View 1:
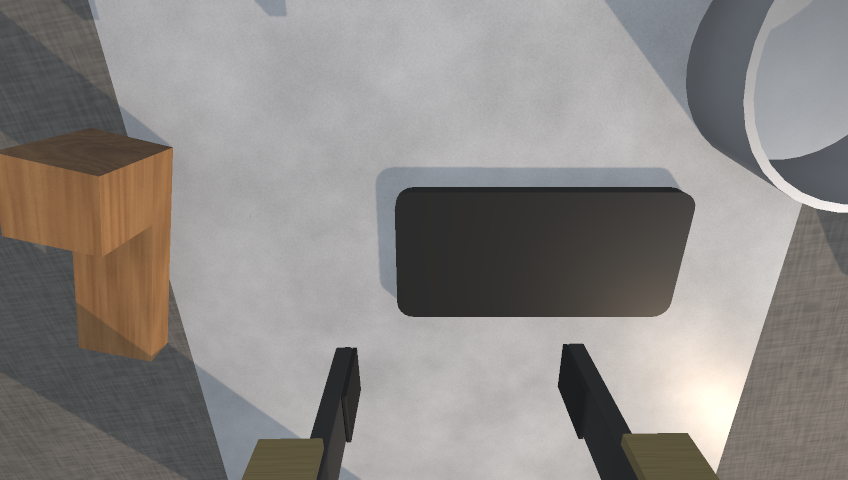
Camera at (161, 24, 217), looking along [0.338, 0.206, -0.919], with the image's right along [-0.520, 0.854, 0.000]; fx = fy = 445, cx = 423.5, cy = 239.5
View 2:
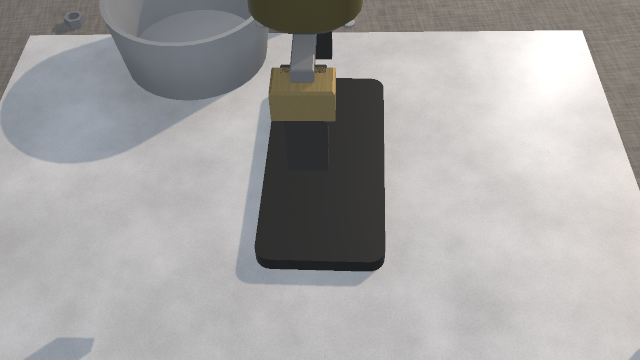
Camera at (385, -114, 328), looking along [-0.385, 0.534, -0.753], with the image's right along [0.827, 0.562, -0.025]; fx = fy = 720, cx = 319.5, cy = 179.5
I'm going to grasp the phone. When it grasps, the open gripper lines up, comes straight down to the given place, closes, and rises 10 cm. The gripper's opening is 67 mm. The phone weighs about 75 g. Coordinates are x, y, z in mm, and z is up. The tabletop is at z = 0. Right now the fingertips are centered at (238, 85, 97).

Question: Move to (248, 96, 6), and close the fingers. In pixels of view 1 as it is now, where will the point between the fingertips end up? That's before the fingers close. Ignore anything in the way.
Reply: (454, 275)

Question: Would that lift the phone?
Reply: No.

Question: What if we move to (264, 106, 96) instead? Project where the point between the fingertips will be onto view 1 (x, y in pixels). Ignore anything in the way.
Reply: (467, 437)

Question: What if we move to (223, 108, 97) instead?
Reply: (541, 362)

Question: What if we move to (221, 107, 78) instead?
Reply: (531, 325)

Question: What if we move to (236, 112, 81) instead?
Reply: (519, 364)

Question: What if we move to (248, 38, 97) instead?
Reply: (317, 326)

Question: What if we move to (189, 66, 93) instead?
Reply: (494, 217)

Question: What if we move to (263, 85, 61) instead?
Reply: (420, 352)

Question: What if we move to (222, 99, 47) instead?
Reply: (498, 278)
